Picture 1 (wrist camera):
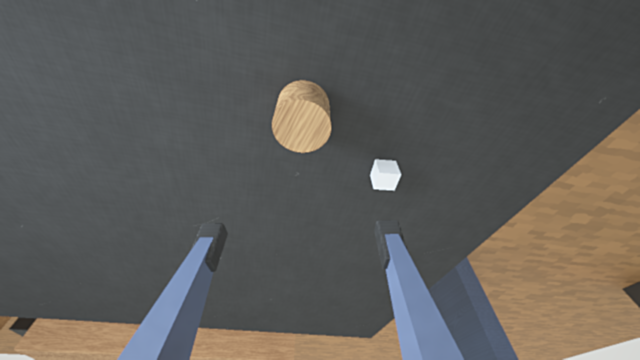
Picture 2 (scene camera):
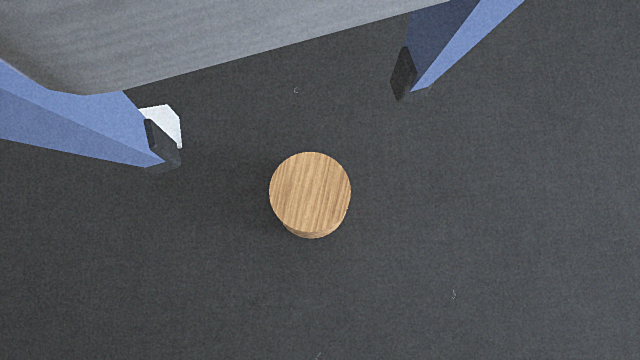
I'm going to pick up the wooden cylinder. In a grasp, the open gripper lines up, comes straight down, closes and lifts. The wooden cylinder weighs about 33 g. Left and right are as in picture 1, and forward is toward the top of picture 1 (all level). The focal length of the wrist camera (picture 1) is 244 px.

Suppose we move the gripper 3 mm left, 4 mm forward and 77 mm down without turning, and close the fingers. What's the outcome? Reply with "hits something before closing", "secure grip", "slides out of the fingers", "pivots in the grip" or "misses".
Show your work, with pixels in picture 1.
Open fingertips: [250, 139] and [353, 137]
Their height above the table: 45 mm
Way in: clear.
Between the pads: nothing. They close 8 mm short of it.
Answer: misses
